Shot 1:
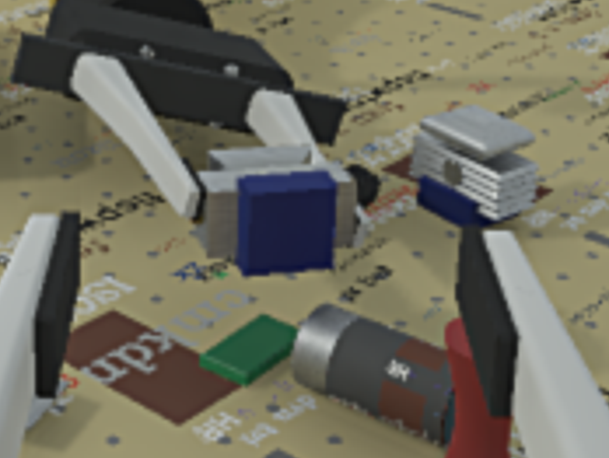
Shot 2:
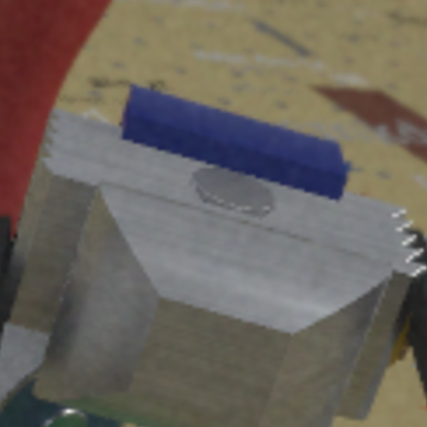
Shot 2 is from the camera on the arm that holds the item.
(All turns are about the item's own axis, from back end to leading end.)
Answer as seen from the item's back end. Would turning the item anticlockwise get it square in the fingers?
Yes

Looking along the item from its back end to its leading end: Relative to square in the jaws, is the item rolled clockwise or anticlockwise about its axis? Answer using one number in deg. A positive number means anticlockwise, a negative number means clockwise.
-15

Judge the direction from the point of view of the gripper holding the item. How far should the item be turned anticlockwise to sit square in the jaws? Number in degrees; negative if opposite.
+15

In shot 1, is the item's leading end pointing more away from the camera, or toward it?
Toward

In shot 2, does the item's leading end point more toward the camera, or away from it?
Away
